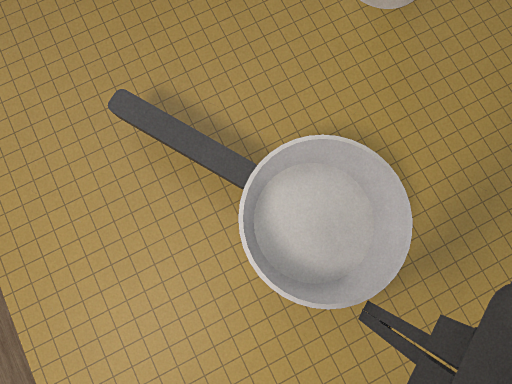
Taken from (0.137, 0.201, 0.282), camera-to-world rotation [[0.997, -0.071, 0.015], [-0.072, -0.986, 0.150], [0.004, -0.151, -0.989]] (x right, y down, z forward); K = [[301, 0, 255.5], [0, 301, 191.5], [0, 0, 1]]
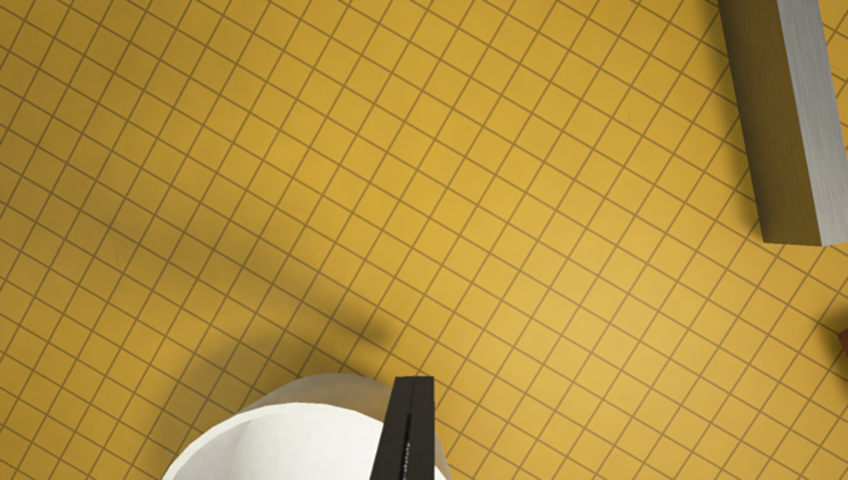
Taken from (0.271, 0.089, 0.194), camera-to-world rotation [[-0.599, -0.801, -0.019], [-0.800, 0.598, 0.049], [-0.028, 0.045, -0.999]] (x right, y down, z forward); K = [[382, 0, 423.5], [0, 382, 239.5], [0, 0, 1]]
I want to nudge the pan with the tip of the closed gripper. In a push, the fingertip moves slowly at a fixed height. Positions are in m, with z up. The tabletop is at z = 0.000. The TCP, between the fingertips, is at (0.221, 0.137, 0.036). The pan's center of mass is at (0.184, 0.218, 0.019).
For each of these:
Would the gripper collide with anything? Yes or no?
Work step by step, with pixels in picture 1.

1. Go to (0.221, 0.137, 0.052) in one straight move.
Path of the gripper's tip: (368, 312) to (375, 317)
Height above the table: 0.036 m to 0.052 m
Nothing is in the way.
Answer: No
